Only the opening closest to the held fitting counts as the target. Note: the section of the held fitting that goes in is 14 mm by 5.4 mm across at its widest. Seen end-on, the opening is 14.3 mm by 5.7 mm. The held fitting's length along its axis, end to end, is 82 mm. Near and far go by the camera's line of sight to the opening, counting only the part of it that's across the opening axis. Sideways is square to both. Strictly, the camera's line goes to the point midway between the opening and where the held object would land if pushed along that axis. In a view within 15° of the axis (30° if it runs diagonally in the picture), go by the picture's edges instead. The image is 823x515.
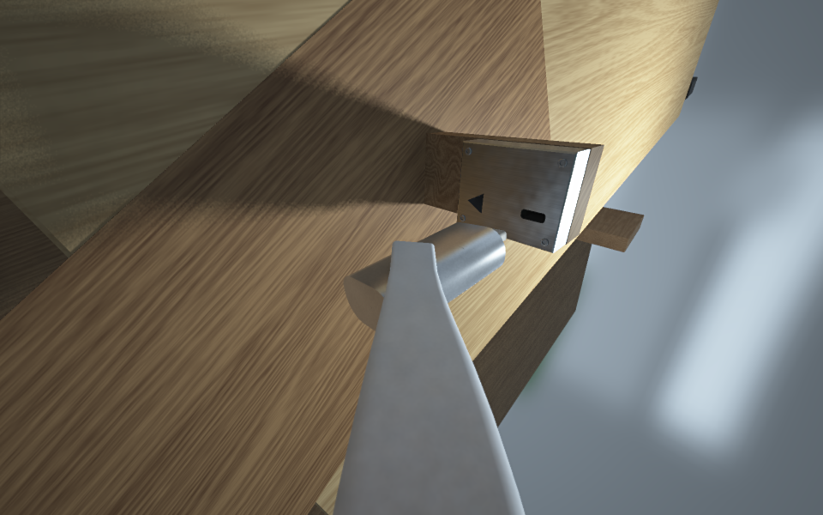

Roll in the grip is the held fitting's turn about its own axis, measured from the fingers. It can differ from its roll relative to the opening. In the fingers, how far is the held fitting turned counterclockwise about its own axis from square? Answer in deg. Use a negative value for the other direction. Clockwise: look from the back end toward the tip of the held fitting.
17

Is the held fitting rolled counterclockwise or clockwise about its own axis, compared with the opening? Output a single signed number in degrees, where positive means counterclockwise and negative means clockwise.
8

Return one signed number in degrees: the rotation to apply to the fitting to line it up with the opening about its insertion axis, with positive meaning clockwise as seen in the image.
8

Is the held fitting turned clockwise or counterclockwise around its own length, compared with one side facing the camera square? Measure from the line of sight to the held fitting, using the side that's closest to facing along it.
Clockwise

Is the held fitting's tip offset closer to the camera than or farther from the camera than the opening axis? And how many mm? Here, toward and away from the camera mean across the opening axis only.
8 mm farther

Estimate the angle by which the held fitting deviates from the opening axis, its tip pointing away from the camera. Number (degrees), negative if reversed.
-6

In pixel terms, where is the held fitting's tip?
(495, 233)

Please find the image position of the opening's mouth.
(532, 216)

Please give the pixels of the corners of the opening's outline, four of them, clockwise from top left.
(521, 208), (546, 214), (544, 224), (519, 217)

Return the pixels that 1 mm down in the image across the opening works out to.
1.8

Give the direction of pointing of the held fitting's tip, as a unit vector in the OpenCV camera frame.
[0.74, -0.38, 0.56]

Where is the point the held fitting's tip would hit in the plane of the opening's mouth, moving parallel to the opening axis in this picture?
(519, 221)
